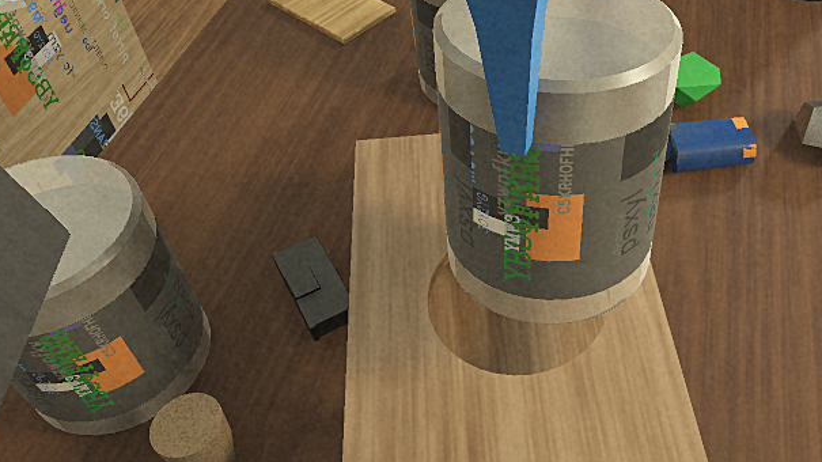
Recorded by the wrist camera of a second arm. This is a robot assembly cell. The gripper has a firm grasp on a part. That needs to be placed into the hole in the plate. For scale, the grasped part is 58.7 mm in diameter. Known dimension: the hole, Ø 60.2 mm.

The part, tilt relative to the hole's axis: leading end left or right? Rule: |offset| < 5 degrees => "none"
none
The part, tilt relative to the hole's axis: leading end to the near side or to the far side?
near side
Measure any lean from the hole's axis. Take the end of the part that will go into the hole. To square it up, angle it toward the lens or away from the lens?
Away from the lens
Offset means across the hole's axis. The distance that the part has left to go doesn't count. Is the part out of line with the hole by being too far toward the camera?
Yes
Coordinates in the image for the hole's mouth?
x=519, y=292
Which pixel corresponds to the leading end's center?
x=549, y=250
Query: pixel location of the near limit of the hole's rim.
x=517, y=375
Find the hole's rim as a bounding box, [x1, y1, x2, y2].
[427, 222, 609, 375]
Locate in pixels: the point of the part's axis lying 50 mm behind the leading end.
x=555, y=110
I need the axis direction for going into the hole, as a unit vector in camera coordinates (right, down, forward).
[-0.04, 0.70, 0.71]
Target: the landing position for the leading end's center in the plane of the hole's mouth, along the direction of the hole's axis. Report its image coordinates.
x=547, y=313
